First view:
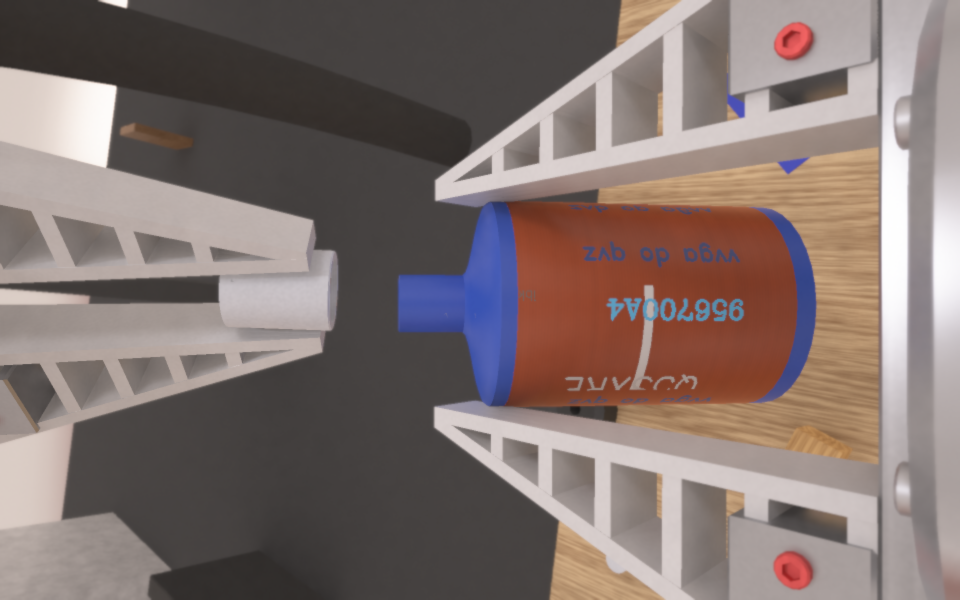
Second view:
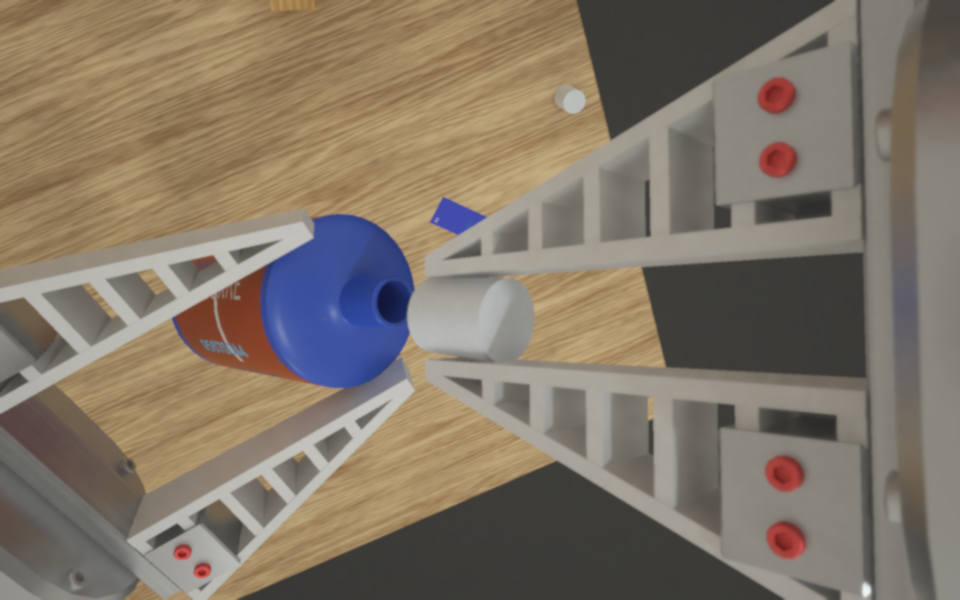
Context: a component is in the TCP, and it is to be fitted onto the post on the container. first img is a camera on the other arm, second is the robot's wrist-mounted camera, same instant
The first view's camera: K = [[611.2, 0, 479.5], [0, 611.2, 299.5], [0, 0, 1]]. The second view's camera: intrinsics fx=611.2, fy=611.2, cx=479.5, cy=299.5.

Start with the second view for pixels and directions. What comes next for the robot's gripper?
Tilt the component's tail end 2° toward the top of the picture, pivoting on its leading end. Shift the component 2 mm toward the top of the picture and 1 mm nearer to the camera. Then guide it straight on.
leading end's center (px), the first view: [333, 290]
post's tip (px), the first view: [398, 303]
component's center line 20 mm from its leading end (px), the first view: [235, 286]
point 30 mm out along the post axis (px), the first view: [254, 302]
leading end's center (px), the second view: [436, 314]
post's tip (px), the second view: [394, 301]
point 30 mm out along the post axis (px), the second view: [487, 303]
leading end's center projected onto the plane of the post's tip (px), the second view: [397, 312]
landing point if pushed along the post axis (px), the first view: [398, 291]
